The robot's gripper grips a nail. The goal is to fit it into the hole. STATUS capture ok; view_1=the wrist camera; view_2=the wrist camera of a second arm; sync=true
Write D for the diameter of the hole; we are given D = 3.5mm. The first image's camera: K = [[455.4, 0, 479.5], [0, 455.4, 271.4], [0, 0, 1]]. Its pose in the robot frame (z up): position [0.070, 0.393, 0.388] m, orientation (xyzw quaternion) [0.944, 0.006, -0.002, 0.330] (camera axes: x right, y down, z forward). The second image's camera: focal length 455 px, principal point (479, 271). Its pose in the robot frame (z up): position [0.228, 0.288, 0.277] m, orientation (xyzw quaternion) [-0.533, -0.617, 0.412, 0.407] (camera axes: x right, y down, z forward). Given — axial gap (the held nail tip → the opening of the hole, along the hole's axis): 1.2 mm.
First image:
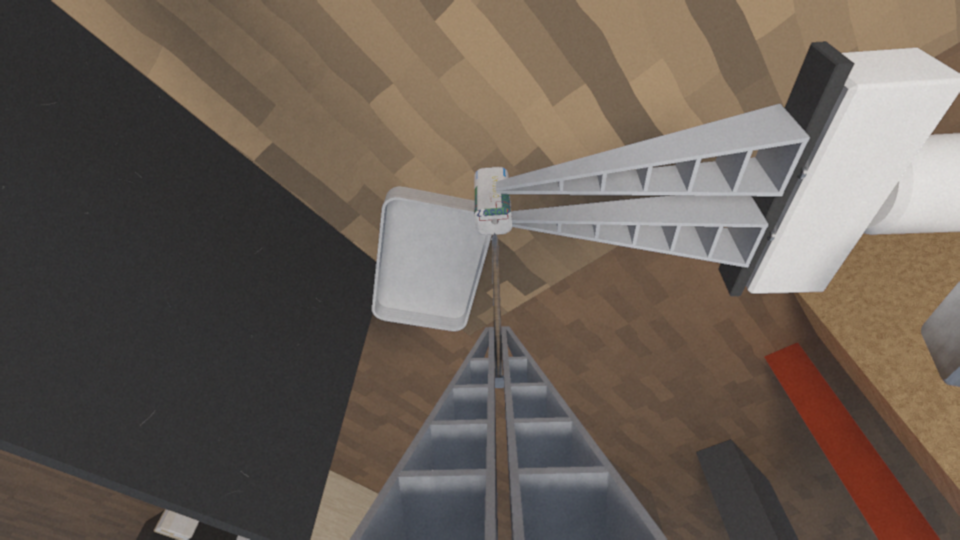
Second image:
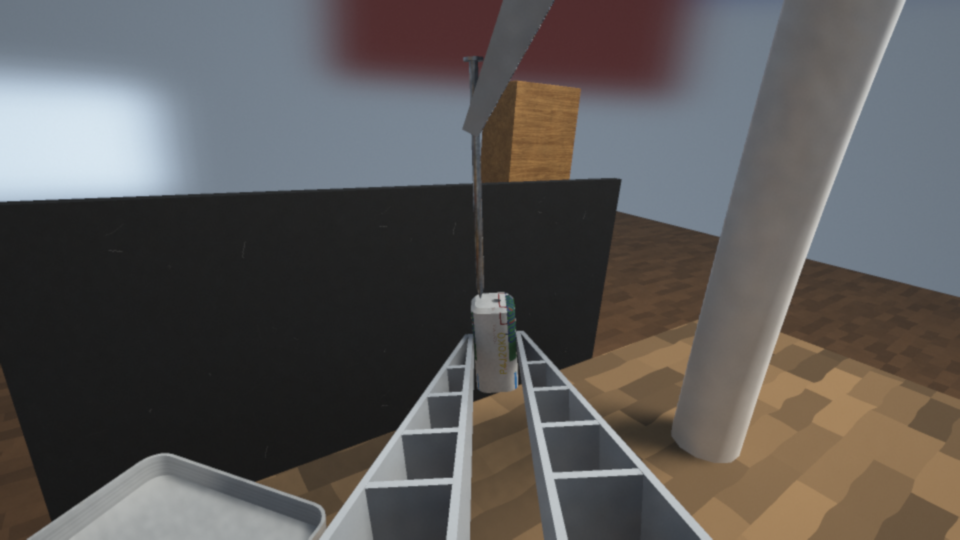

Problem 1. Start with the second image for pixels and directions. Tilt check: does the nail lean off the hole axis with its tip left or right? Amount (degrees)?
Left, 2.2 deg
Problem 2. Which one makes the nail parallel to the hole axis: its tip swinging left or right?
Right
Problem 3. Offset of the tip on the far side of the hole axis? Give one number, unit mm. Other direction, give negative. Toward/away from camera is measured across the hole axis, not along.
0.6
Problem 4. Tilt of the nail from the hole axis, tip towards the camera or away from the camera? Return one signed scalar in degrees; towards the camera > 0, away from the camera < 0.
0.1
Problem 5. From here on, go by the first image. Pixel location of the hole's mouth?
(495, 221)
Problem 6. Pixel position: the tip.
(494, 232)
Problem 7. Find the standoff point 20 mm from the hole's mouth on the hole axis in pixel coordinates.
(496, 252)
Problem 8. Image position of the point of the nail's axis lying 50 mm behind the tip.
(497, 316)
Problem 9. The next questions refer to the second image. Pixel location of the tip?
(480, 298)
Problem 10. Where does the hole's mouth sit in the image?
(496, 300)
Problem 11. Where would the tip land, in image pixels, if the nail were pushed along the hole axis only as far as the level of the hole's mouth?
(480, 301)
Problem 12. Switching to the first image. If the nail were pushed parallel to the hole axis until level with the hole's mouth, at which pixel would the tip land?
(494, 231)
